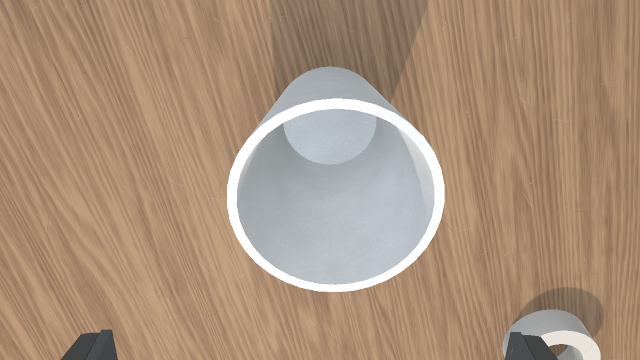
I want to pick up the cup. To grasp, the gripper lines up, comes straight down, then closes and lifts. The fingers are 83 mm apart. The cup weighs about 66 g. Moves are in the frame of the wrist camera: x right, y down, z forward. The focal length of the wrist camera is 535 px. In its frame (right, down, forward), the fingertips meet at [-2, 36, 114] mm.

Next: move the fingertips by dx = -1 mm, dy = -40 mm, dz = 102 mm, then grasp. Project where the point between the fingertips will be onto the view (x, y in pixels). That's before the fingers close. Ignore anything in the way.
[313, 170]

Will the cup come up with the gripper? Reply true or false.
false
